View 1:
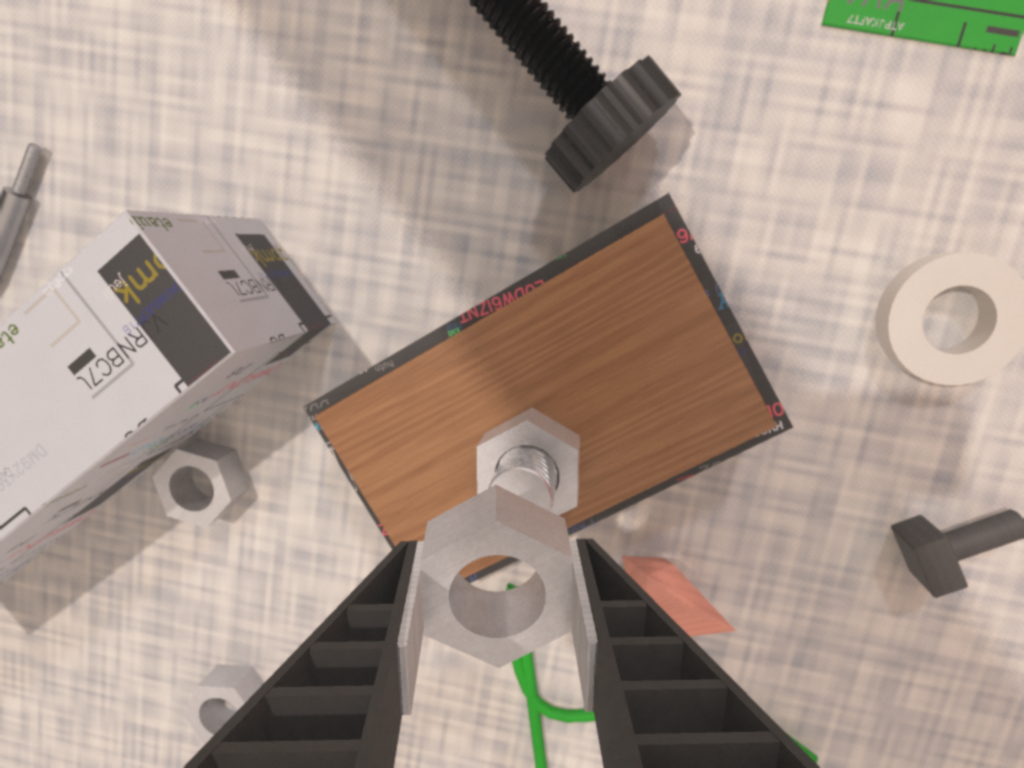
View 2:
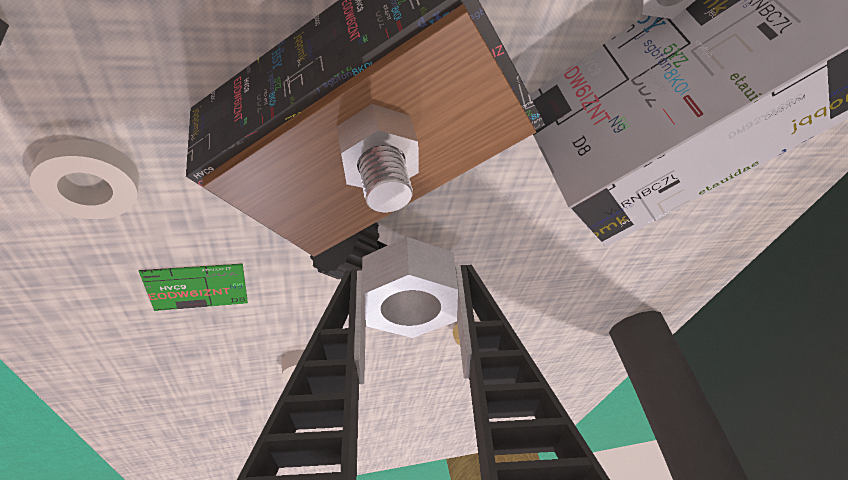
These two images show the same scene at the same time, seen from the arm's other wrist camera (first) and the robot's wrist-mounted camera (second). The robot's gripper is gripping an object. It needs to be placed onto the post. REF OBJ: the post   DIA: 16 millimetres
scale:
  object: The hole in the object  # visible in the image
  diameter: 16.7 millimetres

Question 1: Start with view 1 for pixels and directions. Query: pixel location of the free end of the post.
(519, 499)
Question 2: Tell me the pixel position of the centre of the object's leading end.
(497, 553)
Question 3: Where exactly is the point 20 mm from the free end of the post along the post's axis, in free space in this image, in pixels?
(507, 535)
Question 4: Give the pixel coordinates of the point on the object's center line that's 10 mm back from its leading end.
(497, 585)
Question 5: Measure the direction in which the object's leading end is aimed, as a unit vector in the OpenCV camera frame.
[-0.02, -0.31, 0.95]
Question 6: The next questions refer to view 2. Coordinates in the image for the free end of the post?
(389, 197)
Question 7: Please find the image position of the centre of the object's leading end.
(409, 270)
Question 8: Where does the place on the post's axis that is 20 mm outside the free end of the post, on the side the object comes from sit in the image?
(401, 246)
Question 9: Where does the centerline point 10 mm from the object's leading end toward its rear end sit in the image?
(410, 298)
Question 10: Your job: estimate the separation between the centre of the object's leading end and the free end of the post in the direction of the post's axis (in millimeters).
28.8 mm
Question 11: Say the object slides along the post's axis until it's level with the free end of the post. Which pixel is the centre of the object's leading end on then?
(391, 197)
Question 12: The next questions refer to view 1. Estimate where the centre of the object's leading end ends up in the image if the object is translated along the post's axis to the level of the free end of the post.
(516, 498)
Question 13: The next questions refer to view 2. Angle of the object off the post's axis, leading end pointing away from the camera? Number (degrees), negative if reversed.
7
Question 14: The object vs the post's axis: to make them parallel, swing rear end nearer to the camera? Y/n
no
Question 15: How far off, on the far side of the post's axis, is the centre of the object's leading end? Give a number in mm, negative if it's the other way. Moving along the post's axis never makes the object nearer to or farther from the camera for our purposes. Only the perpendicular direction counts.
0.3
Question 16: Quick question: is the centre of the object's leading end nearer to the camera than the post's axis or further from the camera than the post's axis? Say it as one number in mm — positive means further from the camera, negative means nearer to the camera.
0.3
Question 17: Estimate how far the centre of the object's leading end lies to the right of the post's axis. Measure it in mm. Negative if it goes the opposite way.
0.7
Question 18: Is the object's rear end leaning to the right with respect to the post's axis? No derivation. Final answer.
no
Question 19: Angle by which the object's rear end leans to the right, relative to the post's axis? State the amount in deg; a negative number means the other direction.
-8
